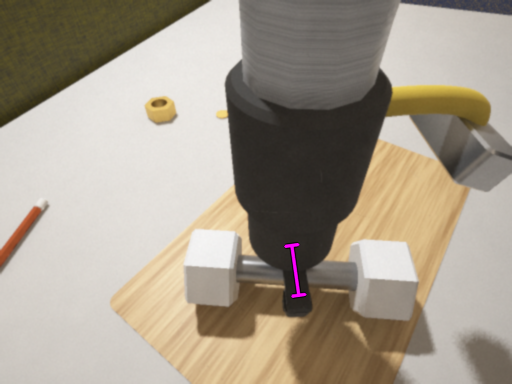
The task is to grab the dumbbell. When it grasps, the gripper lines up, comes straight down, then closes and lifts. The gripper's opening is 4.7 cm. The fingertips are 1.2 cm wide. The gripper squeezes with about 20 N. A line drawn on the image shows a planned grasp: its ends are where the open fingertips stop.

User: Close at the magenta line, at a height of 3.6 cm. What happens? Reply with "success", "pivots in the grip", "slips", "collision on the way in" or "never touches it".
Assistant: slips
